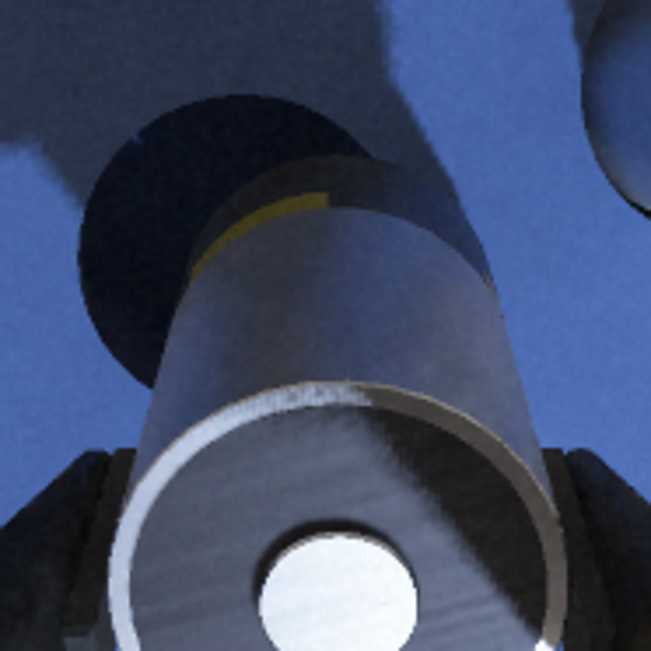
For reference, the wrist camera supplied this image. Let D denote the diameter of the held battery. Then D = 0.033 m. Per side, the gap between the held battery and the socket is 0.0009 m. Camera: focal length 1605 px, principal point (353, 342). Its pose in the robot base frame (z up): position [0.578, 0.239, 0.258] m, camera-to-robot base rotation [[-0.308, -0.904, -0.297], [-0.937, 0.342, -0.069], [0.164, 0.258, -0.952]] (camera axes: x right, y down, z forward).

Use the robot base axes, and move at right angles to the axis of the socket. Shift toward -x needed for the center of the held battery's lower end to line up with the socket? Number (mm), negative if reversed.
-7
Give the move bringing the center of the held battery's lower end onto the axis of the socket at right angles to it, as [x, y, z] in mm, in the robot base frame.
[7.5, 7.8, 0.0]
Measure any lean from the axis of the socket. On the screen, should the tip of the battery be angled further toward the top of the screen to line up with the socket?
No
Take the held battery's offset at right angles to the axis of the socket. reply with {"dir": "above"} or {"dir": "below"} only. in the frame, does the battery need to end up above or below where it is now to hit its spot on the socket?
{"dir": "above"}
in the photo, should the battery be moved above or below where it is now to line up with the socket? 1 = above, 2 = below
1
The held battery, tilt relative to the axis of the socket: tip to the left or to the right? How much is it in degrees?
right, 8.9 deg
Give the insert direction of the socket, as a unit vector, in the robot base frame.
[0.00, 0.00, -1.00]
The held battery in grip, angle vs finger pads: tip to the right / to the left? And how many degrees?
0.0 deg
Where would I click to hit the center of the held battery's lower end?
(338, 304)
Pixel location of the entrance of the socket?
(243, 258)
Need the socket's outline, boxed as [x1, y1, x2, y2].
[77, 94, 403, 414]
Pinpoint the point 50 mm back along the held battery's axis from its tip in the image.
(338, 524)
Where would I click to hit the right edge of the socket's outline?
(403, 253)
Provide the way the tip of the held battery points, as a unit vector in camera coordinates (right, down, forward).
[-0.01, -0.36, 0.93]
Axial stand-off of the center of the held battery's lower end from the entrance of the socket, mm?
Can't tell exactly when looking along the axis: probably 0 to 6 mm. A side view would settle it.
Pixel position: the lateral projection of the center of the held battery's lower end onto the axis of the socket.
(246, 264)
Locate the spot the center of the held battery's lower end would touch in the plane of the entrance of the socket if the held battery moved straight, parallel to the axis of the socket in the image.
(334, 298)
